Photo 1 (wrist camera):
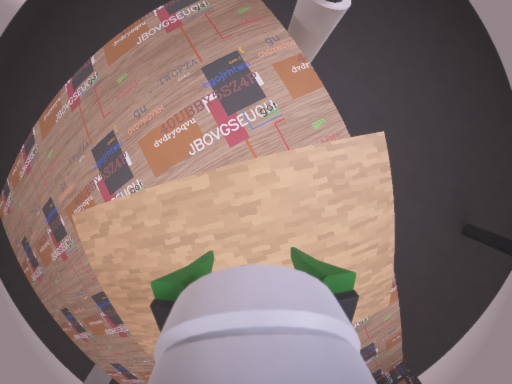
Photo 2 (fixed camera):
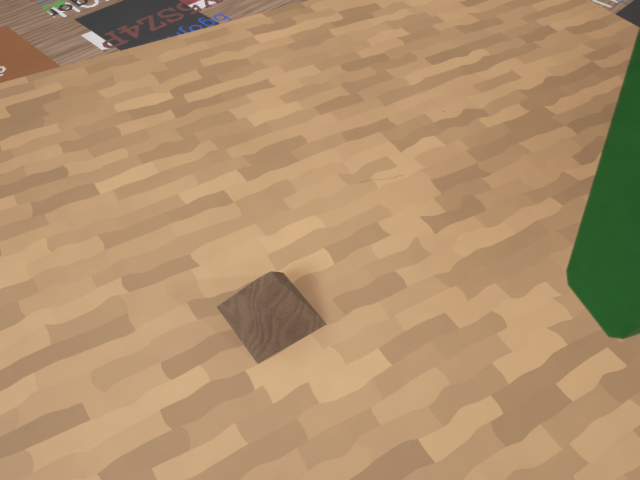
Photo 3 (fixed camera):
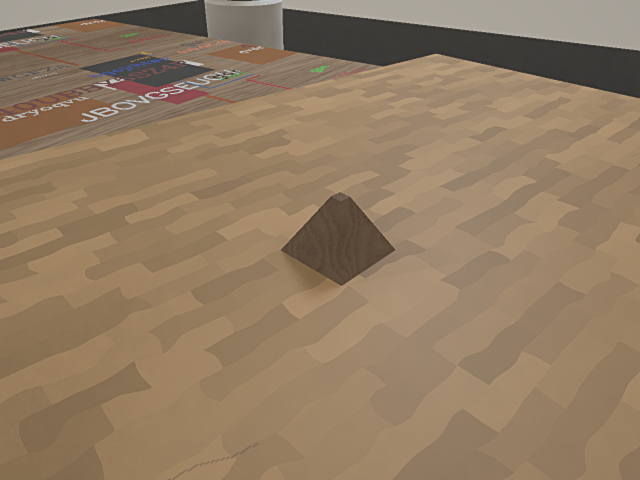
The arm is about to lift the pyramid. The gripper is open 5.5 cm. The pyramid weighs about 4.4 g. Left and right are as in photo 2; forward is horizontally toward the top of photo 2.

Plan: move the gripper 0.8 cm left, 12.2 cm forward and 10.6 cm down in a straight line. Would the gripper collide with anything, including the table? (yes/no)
no
